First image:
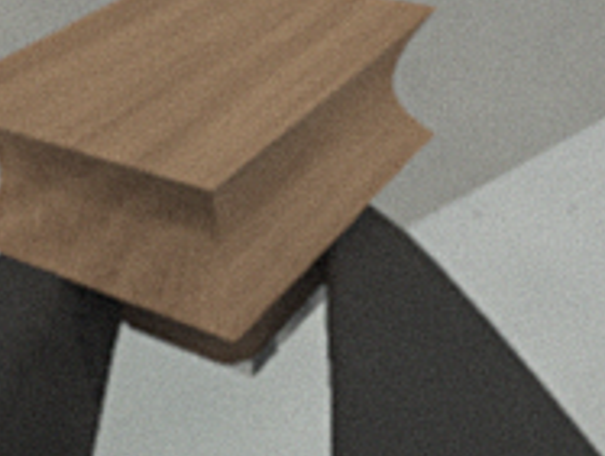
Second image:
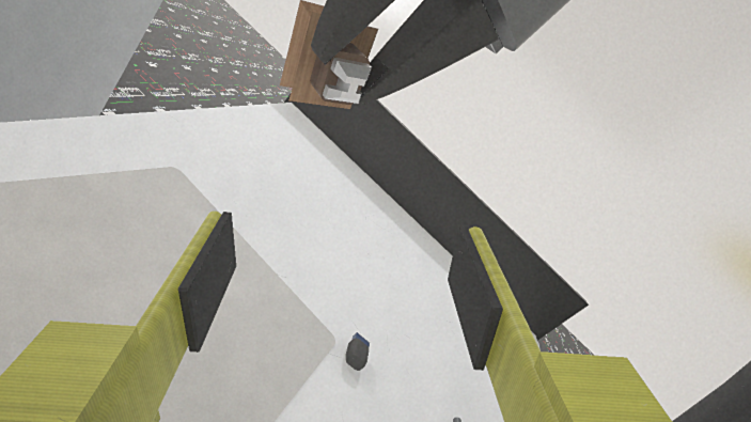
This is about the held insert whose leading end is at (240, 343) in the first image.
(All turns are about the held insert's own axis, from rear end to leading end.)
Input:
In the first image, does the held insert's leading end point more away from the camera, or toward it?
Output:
away
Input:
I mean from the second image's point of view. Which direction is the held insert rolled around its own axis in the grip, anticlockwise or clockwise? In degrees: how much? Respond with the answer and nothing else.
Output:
anticlockwise, 31.3°
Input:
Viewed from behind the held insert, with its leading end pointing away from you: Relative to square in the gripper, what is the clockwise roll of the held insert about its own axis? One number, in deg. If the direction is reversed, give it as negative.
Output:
+31.3
